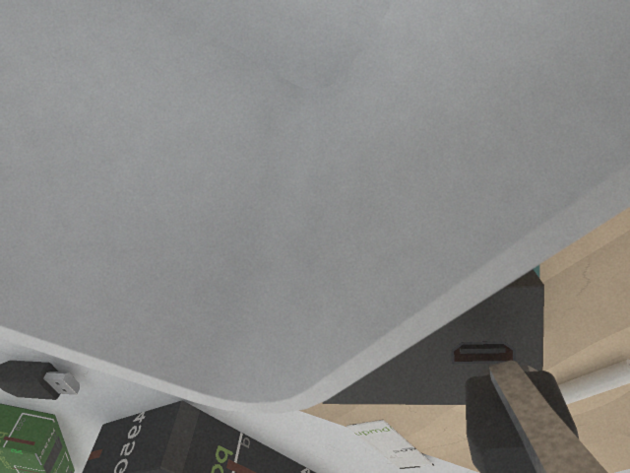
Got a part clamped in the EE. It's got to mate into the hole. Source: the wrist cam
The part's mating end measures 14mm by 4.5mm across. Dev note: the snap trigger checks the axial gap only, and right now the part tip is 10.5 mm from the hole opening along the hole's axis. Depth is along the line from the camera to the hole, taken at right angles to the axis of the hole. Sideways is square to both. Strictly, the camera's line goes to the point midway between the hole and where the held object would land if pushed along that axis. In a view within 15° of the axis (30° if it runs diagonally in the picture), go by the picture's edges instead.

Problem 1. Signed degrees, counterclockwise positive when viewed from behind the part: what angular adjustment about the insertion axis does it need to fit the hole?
-9
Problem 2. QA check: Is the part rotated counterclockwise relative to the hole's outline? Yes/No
Yes
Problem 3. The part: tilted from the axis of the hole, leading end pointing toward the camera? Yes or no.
No
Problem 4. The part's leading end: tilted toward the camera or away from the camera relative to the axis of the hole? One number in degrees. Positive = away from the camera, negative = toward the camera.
+9
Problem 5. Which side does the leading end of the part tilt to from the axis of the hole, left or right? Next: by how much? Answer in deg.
Right, 3°
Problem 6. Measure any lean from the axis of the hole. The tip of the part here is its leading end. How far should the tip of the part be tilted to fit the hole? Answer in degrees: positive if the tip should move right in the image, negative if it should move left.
-3°
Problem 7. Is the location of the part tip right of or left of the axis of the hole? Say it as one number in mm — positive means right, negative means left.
+4
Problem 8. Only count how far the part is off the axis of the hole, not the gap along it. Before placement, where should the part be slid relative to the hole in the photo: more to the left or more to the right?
It should be slid more to the left.
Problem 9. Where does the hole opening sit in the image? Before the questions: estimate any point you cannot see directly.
(483, 352)
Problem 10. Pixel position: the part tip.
(506, 375)
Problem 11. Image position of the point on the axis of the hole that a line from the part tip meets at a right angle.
(490, 376)
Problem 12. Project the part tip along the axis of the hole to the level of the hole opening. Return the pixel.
(498, 351)
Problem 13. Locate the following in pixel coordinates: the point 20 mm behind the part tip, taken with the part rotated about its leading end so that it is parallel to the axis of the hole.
(528, 435)
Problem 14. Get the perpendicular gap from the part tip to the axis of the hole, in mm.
4 mm
